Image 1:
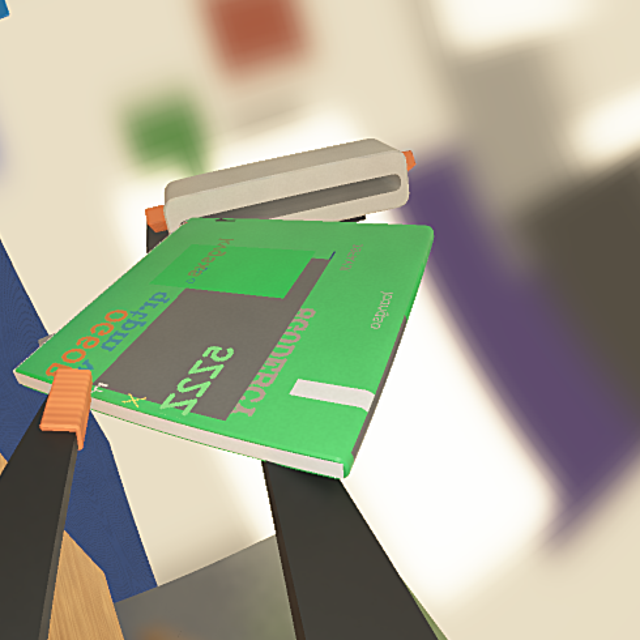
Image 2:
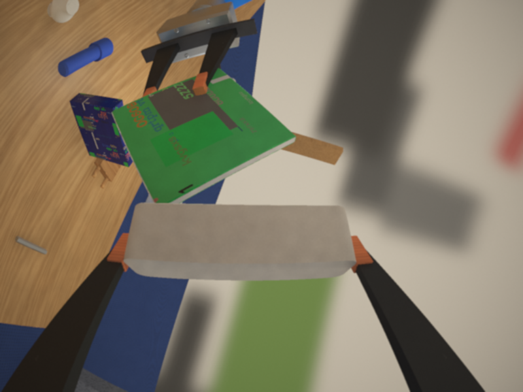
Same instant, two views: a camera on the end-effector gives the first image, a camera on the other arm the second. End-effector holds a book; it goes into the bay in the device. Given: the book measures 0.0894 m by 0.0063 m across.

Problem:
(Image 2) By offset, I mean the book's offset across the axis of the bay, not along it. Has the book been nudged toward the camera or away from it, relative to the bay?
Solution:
Away from it
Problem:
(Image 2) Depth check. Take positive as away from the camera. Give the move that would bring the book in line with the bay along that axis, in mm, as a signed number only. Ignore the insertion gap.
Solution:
-1.6
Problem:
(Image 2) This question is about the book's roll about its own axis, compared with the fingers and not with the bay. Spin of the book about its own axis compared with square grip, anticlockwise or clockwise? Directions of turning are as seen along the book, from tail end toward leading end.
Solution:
Anticlockwise
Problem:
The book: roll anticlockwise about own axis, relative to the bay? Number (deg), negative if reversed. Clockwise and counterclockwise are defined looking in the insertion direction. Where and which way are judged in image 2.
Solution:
-1
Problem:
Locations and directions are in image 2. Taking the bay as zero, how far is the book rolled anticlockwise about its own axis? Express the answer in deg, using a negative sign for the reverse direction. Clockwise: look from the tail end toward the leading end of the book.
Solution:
-1
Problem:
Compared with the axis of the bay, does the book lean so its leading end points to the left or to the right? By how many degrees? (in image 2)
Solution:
Right, 35°
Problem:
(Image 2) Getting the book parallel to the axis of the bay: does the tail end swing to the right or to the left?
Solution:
Right
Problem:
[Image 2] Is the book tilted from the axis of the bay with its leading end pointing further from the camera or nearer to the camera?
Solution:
Further
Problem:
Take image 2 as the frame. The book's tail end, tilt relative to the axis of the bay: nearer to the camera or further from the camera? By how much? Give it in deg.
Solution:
Nearer, 3°
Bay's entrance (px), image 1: (294, 204)
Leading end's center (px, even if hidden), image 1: (300, 228)
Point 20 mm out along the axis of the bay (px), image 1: (306, 221)
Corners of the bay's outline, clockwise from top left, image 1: (180, 221), (397, 173), (399, 190), (185, 238)
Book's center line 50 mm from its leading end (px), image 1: (232, 313)
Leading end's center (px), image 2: (233, 170)
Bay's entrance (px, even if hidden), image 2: (241, 216)
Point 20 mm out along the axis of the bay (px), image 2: (241, 182)
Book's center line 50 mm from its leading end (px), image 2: (191, 118)
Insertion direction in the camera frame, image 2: [0.03, 0.83, -0.56]
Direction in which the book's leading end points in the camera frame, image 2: [0.59, 0.71, -0.38]
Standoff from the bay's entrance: 28.5 mm
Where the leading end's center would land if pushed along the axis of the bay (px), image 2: (232, 217)
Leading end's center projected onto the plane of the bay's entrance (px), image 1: (283, 203)
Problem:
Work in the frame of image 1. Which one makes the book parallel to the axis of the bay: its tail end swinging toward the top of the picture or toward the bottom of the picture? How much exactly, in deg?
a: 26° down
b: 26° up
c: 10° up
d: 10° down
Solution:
c
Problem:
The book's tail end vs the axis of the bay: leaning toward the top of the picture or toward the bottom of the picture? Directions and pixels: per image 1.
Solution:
Down
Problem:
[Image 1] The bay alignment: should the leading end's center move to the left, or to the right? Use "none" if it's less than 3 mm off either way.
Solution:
Right
